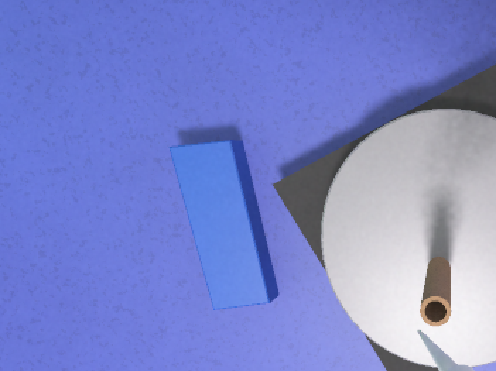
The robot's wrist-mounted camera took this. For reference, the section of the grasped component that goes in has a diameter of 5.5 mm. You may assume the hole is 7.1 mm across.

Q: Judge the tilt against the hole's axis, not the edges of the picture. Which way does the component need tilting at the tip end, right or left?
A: Right

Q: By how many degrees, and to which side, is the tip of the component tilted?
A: 13° to the left

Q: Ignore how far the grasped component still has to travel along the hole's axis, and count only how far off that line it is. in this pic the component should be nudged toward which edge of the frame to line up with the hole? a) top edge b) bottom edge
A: a

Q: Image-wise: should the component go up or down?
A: Up

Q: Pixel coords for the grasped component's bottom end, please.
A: [419, 330]

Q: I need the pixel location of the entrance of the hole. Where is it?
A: [435, 311]

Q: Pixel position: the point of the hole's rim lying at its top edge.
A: [435, 300]

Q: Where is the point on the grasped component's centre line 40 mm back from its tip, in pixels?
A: [449, 369]

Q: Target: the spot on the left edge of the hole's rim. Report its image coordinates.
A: [424, 311]

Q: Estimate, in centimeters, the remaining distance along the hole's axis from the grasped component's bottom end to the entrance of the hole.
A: Can't tell exactly when looking along the axis: probably 1.30 to 3.70 cm. A side view would help.

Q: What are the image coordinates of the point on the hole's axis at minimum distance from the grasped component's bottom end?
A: [434, 327]

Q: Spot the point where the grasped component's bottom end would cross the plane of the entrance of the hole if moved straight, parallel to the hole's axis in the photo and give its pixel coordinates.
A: [421, 314]
